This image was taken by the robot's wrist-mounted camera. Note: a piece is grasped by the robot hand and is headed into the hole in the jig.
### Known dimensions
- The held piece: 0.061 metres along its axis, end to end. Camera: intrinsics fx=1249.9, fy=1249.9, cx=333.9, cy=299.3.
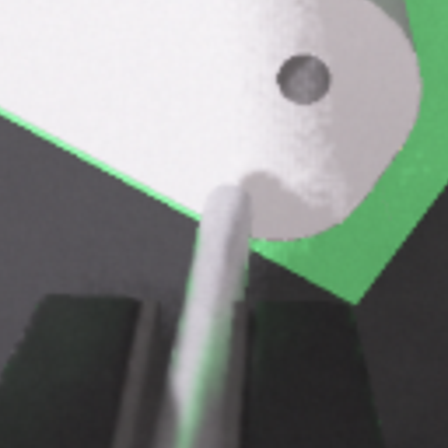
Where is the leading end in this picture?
[228, 207]
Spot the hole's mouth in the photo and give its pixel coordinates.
[303, 79]
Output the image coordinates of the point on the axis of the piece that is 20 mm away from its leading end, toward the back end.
[214, 295]
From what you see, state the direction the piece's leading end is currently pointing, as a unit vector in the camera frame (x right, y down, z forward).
[-0.02, -0.40, 0.92]
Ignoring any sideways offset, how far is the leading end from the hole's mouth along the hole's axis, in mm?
12 mm
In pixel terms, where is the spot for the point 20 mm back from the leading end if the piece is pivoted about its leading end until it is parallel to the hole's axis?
[214, 326]
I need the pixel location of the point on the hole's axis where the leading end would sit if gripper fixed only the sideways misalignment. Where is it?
[303, 130]
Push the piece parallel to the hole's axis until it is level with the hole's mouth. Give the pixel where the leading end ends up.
[235, 151]
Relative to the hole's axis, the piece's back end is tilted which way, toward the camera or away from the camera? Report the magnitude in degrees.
toward, 7 degrees
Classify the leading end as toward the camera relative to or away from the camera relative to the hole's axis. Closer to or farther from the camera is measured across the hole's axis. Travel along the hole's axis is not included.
away
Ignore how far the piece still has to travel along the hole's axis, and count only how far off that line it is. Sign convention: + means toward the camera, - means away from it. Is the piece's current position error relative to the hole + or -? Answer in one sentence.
The error is -.
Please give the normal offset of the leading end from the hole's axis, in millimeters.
10 mm
